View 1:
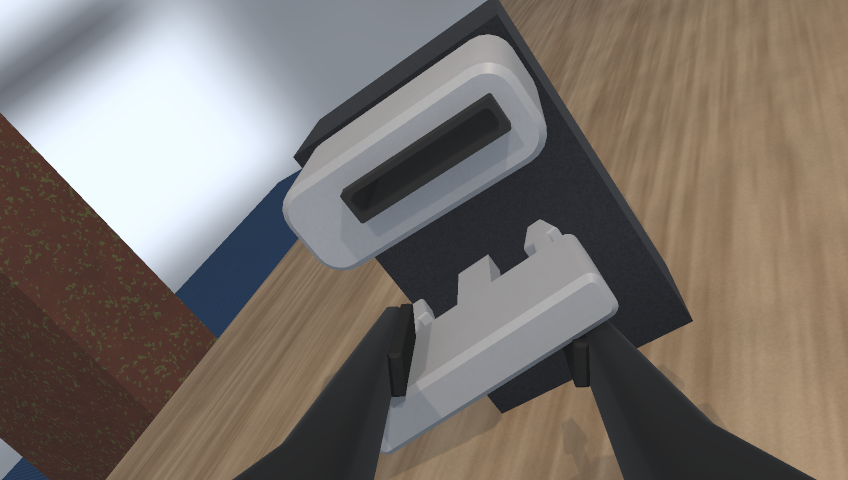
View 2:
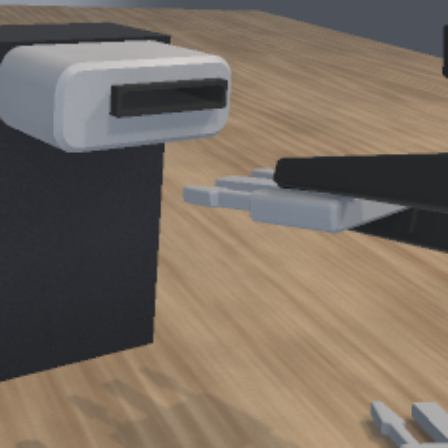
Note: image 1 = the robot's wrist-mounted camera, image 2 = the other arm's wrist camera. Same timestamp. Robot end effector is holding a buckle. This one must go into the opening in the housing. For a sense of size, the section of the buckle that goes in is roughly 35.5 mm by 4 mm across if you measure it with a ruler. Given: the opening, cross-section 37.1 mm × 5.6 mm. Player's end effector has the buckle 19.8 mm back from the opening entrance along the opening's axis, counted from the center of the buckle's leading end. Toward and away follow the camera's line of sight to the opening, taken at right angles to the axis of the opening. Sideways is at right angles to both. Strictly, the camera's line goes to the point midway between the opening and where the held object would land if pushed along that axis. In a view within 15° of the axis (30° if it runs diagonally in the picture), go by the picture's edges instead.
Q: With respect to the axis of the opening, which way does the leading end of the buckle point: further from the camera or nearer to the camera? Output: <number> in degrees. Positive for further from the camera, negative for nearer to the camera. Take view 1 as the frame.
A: 13
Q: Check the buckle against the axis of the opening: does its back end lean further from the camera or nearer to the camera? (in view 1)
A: Nearer
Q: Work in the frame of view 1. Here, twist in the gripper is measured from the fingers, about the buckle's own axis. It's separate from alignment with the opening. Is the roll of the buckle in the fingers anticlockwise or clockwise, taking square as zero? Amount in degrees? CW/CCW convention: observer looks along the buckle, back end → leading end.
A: 31° anticlockwise
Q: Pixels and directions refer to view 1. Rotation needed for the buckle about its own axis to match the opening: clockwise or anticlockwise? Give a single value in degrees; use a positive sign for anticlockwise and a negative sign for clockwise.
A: -1
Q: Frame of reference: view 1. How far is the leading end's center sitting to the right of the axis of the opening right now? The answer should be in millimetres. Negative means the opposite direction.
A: 13.9
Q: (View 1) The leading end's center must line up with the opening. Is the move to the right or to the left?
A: Left
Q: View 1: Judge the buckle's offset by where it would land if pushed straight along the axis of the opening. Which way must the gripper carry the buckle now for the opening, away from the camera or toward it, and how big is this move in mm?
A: Toward the camera, 13.9 mm.
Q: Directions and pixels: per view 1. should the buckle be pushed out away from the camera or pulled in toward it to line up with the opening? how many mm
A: pulled in toward the camera, 13.9 mm
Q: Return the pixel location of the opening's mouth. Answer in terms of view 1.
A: [422, 163]
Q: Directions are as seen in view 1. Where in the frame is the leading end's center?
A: [479, 271]
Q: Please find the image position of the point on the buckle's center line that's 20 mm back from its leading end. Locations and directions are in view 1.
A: [481, 305]
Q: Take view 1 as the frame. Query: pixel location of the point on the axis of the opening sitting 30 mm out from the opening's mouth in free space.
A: [409, 223]
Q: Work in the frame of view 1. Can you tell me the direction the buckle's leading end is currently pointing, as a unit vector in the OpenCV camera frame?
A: [0.06, -0.24, 0.97]
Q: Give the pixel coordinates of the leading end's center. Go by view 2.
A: [223, 184]
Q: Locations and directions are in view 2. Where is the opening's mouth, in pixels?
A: [174, 98]
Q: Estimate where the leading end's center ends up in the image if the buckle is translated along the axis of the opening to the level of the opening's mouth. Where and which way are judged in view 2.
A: [174, 165]
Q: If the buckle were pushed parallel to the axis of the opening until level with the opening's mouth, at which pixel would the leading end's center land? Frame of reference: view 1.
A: [479, 228]
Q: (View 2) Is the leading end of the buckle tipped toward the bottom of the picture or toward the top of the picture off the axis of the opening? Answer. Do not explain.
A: Down
